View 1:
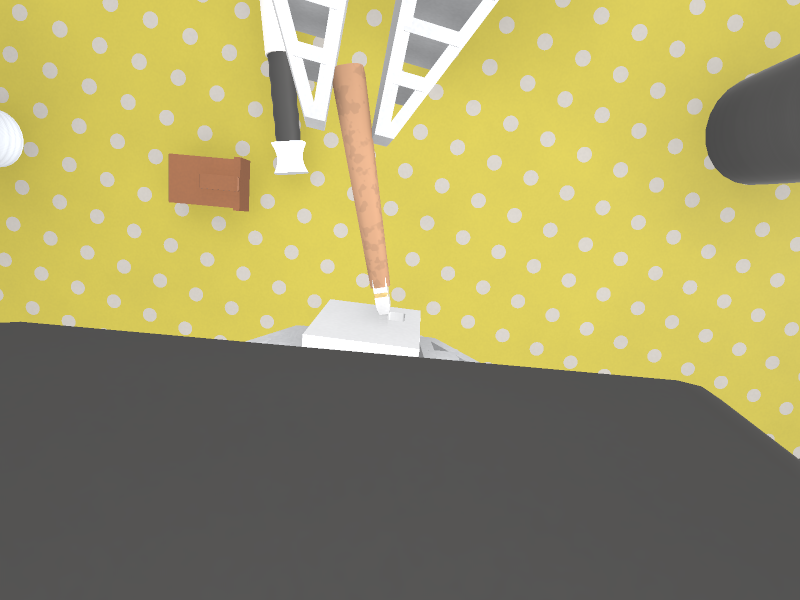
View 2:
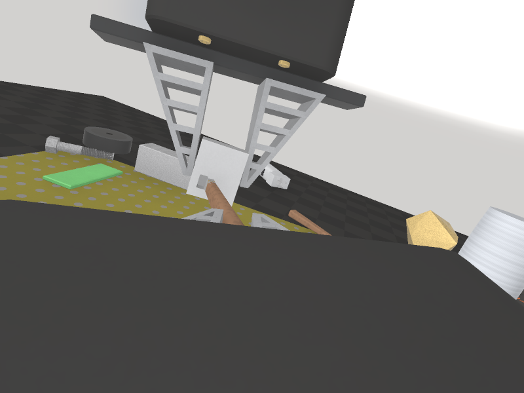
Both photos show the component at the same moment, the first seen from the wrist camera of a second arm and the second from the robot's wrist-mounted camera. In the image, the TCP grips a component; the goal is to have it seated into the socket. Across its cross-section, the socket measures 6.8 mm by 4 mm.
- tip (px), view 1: (384, 313)
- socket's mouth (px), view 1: (396, 316)
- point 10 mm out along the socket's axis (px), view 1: (401, 275)
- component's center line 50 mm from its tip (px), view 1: (351, 91)
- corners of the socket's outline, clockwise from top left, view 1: (388, 311), (405, 313), (404, 321), (386, 319)
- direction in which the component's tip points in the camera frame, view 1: [0.14, 0.98, 0.12]
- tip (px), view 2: (208, 183)
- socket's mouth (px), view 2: (202, 182)
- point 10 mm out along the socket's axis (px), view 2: (201, 186)
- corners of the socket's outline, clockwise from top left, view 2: (200, 174), (208, 176), (204, 189), (196, 187)
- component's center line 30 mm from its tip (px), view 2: (223, 213)
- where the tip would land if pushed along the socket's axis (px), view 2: (208, 182)
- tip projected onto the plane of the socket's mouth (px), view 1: (384, 315)
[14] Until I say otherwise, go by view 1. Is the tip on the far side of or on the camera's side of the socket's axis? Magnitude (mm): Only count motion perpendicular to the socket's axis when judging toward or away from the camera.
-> camera's side, 0.4 mm
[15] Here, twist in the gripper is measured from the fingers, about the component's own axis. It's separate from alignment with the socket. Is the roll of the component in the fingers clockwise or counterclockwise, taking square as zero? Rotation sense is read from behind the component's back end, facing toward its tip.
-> clockwise
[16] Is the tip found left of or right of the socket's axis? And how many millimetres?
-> left, 2.8 mm
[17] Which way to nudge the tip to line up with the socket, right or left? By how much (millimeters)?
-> right, 2.8 mm
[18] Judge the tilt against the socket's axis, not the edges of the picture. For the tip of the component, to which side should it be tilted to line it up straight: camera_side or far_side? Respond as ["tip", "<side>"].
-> ["tip", "far_side"]
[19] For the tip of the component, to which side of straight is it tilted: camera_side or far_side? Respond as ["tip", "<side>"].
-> ["tip", "camera_side"]
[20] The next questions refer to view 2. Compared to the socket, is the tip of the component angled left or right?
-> Left.
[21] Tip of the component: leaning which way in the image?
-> Left
